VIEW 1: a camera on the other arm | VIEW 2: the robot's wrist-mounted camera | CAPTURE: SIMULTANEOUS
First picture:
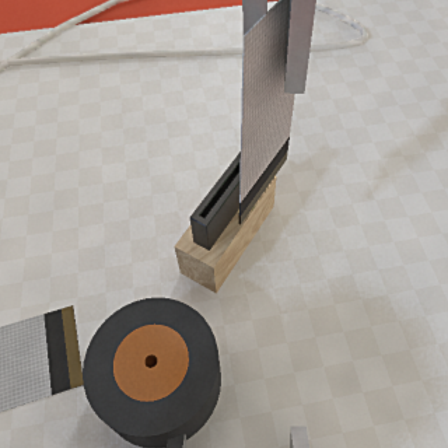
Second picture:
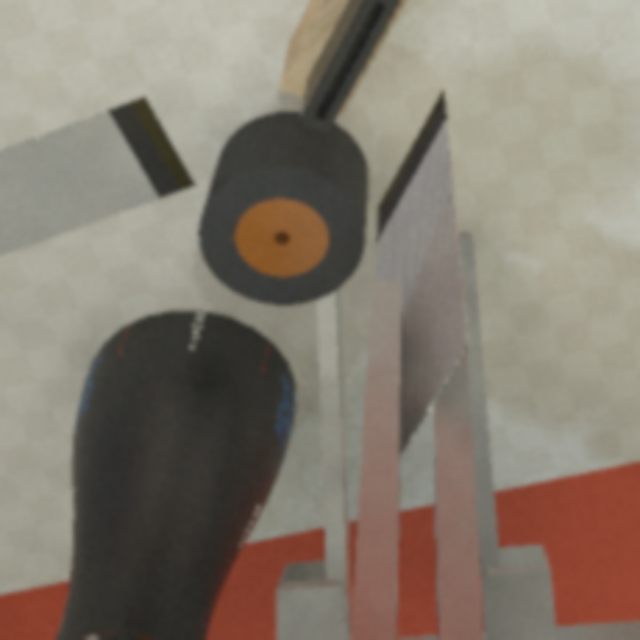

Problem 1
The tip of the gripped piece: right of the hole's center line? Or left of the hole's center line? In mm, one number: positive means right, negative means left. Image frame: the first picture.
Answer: +11.4
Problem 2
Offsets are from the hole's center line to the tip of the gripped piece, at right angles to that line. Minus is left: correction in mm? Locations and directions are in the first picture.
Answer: -11.4 mm
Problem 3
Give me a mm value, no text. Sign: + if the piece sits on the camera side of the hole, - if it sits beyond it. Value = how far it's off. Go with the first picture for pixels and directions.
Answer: 11.6
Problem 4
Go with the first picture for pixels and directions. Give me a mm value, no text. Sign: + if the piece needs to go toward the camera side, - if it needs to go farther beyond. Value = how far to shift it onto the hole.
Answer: -11.6
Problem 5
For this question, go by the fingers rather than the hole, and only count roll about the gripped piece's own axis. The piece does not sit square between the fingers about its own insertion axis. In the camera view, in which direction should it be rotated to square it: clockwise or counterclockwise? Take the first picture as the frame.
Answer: Counterclockwise
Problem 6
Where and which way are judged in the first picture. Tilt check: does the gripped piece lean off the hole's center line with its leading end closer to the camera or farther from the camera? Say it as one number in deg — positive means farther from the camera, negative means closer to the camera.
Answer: -2.6
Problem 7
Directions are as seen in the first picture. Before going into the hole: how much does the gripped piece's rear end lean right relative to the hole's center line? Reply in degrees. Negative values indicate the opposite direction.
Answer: +0.9
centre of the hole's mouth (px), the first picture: [226, 183]
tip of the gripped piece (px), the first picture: [264, 190]
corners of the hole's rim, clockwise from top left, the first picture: [246, 152], [251, 154], [204, 217], [199, 215]
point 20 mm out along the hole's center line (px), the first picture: [224, 142]
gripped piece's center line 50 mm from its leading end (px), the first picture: [276, 41]
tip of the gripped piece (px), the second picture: [410, 149]
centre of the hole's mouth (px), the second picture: [349, 63]
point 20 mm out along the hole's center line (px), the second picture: [342, 124]
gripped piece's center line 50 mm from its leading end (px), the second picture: [416, 365]
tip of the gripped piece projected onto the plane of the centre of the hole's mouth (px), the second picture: [410, 110]
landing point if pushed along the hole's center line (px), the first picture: [262, 213]
